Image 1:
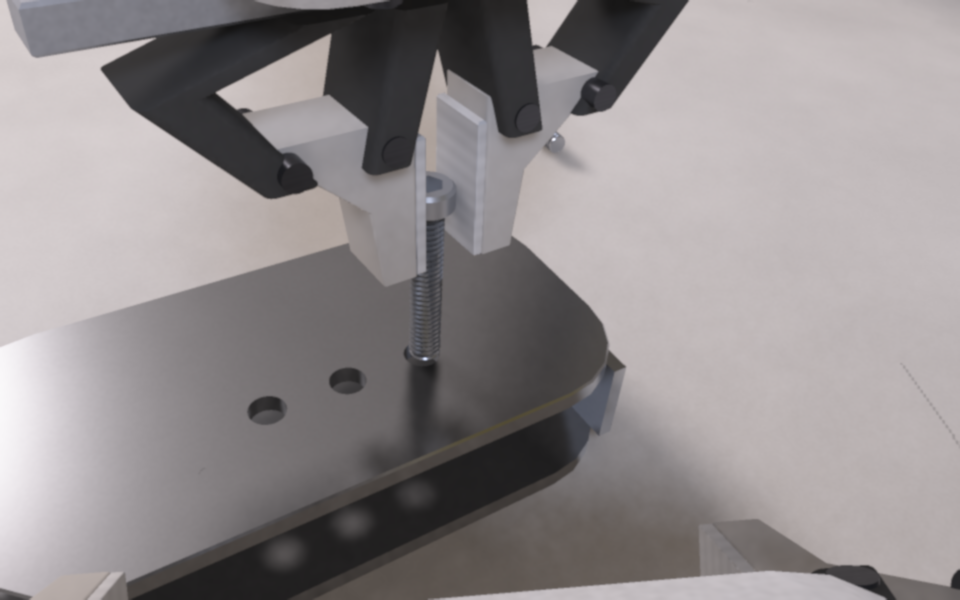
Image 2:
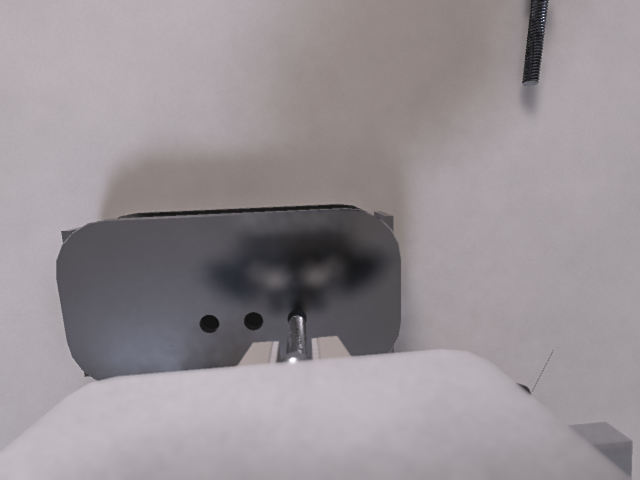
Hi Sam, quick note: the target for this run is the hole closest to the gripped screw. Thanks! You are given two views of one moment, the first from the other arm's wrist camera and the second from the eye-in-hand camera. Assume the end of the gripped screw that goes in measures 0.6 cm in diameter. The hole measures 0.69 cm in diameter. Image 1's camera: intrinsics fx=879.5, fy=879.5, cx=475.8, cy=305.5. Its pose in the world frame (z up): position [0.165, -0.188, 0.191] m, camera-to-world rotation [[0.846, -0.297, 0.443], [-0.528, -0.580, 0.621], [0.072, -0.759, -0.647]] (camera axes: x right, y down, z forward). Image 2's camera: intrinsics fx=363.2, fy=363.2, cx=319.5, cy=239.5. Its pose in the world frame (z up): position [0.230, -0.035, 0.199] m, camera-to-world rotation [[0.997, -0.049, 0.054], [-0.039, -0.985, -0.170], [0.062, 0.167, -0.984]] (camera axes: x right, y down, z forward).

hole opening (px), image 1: (421,353)
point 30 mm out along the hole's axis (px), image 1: (427,224)
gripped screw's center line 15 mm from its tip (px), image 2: (296,340)
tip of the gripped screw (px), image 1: (424,350)
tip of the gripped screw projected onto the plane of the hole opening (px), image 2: (297,321)
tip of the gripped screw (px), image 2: (297,323)
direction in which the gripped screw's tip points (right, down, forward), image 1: [-0.05, 0.77, 0.63]
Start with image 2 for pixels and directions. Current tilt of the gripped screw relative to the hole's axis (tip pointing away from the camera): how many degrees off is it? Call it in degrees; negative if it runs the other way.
1
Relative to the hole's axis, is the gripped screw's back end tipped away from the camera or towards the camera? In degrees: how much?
1° towards
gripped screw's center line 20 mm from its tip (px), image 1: (426,265)
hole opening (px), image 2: (297,318)
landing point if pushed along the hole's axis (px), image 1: (424,356)
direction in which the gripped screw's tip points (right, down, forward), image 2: [-0.05, -0.14, 0.99]
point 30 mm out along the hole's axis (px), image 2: (297,360)
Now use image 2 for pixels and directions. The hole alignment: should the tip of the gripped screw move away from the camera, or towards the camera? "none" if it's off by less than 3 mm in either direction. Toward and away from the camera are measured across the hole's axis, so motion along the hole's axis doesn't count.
none
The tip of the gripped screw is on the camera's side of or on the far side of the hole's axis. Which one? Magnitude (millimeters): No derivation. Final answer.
1.0 mm to the far side
